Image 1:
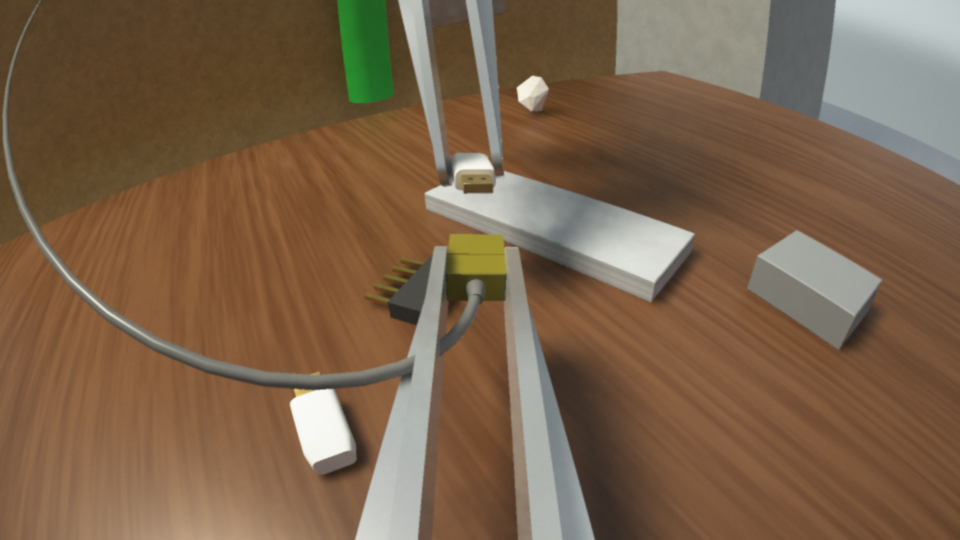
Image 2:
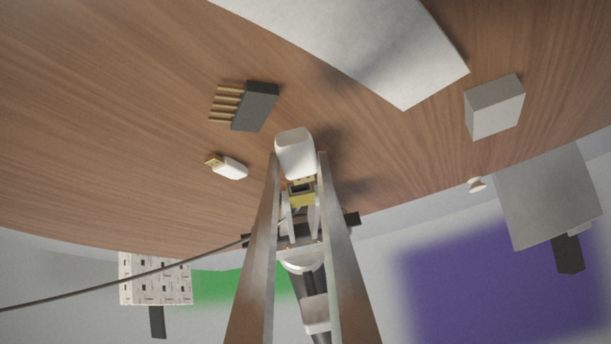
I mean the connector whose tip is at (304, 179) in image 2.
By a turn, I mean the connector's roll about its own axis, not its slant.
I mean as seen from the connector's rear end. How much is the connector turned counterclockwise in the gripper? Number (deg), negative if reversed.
+11

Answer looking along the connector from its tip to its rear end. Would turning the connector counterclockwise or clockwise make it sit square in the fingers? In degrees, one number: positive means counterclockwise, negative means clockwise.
+11

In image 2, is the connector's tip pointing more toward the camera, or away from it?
away

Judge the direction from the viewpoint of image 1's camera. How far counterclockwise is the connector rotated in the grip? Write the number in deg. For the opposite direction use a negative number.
-11

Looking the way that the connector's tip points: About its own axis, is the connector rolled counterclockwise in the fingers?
yes
